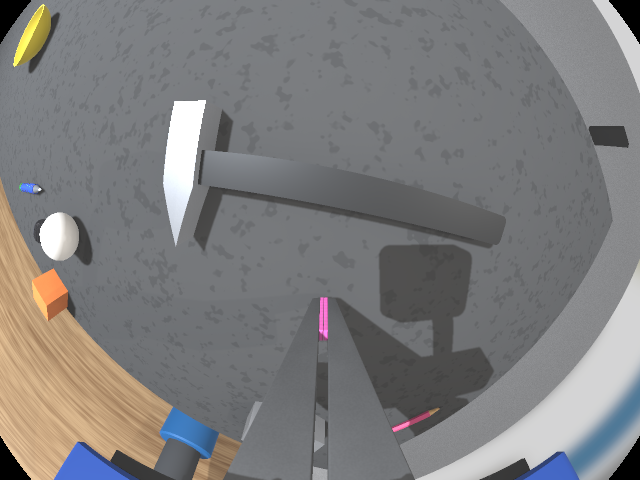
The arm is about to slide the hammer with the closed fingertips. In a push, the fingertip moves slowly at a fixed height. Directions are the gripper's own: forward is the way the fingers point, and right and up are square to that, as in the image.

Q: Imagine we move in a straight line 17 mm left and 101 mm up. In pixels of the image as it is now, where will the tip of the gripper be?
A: (292, 122)

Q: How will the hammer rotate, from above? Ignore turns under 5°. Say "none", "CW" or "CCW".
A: CCW

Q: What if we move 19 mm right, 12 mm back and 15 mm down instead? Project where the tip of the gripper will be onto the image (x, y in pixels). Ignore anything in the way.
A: (355, 333)
